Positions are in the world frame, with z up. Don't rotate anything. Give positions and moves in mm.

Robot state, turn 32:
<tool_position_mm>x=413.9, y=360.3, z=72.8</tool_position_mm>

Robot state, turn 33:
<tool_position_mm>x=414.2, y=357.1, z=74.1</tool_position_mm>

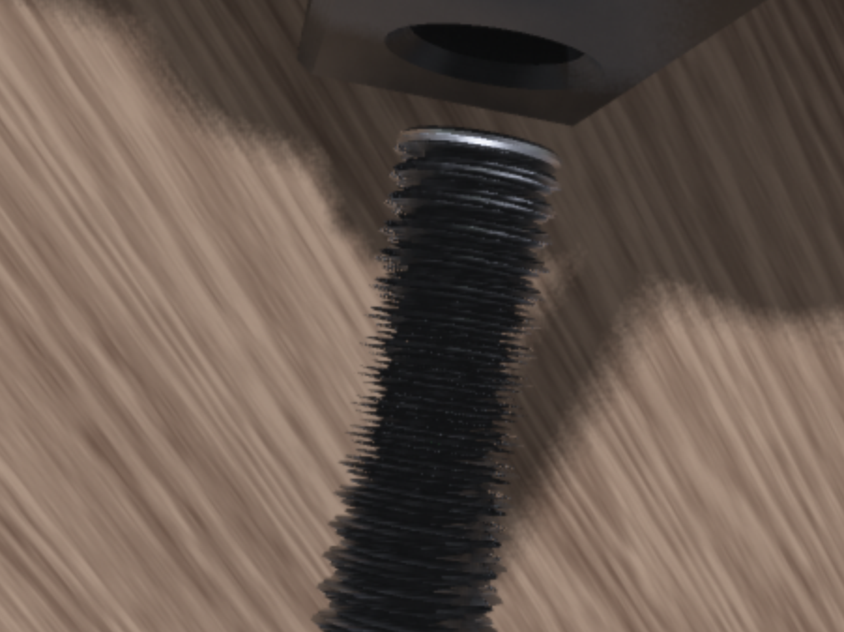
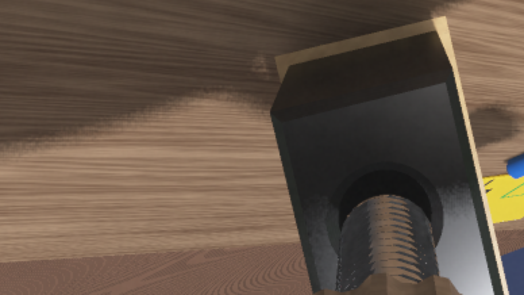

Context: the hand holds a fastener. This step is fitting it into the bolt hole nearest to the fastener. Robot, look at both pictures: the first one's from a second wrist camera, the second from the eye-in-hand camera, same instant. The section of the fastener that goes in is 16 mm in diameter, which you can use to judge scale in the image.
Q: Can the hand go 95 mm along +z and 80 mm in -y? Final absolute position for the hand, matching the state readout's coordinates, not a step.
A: x=414.2, y=277.1, z=169.1
